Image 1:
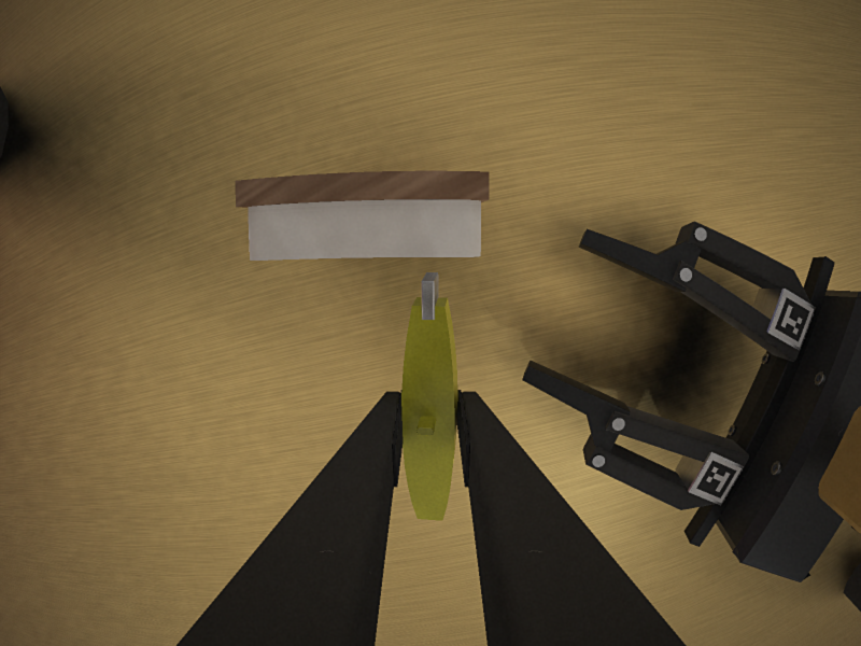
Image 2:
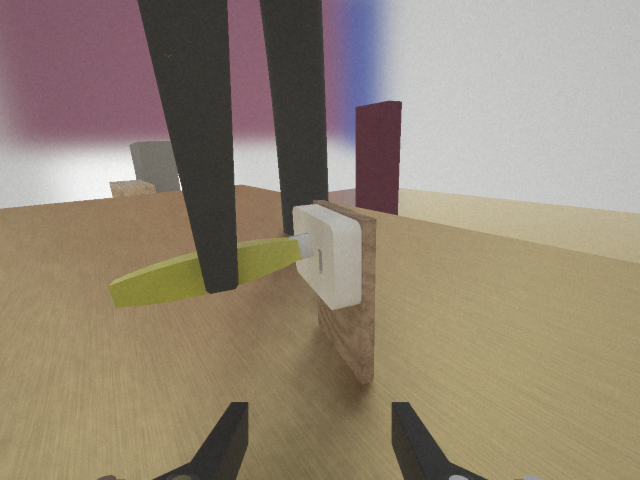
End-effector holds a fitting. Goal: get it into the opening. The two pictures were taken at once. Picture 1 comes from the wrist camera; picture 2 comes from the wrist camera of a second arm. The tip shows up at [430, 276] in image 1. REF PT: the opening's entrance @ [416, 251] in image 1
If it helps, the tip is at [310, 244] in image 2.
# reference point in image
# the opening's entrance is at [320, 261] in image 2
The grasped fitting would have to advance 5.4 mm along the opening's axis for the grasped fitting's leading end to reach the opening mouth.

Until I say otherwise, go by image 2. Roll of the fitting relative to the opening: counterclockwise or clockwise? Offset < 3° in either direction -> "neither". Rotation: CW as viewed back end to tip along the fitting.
Counterclockwise

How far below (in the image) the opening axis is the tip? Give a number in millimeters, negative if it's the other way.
-8.3

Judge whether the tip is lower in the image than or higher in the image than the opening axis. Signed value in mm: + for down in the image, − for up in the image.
-8.3

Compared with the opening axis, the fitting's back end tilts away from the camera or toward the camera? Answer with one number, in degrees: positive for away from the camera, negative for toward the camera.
2

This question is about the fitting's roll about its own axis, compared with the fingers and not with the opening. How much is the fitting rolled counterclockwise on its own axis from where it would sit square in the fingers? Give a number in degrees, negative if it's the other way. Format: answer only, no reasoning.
6

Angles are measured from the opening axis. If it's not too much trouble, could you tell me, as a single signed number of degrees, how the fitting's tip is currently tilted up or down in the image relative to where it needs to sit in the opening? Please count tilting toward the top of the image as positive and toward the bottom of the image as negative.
+5°

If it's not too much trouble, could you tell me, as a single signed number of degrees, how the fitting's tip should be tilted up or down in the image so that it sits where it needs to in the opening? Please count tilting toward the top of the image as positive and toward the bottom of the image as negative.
-5°

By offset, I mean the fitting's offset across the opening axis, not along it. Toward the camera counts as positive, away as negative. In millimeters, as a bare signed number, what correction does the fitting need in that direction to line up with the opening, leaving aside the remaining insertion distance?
-6.8
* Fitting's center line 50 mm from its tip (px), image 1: [431, 452]
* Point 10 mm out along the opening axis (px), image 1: [416, 289]
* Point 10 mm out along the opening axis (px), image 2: [299, 265]
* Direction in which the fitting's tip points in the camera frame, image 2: [0.92, -0.23, 0.32]
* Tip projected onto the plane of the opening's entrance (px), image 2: [322, 242]
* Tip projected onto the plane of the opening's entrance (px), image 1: [430, 254]

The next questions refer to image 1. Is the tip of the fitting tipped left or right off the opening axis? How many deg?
0°
